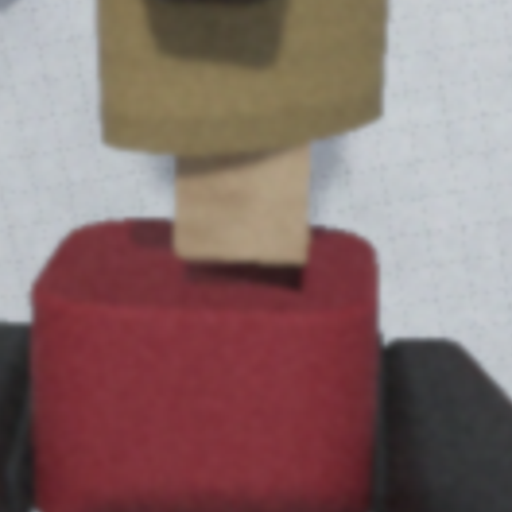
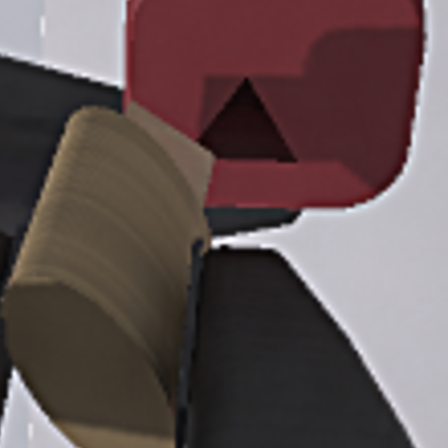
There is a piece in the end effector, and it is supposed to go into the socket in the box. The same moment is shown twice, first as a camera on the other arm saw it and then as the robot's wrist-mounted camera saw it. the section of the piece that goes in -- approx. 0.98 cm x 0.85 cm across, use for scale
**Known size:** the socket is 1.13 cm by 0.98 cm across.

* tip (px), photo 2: (156, 145)
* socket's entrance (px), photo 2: (242, 133)

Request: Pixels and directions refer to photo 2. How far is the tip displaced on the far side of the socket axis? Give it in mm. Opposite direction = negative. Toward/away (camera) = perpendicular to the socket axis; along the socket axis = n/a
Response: -1.4

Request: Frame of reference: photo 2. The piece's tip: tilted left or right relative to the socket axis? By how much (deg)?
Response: 7° right

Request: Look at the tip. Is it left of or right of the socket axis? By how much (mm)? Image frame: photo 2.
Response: 8.3 mm left

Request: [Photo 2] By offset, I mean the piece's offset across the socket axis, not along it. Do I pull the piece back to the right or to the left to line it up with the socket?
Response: right
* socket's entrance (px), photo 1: (264, 271)
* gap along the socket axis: 4.4 mm

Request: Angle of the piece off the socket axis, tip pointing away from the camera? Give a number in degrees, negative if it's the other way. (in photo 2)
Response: 0
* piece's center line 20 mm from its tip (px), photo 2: (119, 277)
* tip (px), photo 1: (245, 245)
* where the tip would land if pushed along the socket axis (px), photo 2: (157, 119)
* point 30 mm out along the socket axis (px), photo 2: (245, 337)
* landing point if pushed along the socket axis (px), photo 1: (244, 300)
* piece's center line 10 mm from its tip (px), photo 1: (246, 119)

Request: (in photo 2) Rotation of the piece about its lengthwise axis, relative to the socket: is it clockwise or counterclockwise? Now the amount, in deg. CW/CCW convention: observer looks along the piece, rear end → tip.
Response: 28° counterclockwise

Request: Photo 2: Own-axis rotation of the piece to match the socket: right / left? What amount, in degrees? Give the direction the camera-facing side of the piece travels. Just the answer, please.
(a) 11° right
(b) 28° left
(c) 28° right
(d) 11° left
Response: c

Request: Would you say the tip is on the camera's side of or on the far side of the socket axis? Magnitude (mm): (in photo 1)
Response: 8.2 mm to the camera's side

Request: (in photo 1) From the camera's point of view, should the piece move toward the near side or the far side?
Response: Toward the far side.

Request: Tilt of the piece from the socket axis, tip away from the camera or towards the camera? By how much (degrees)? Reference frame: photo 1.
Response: 7° away

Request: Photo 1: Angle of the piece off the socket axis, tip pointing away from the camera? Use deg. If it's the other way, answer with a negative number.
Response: 7
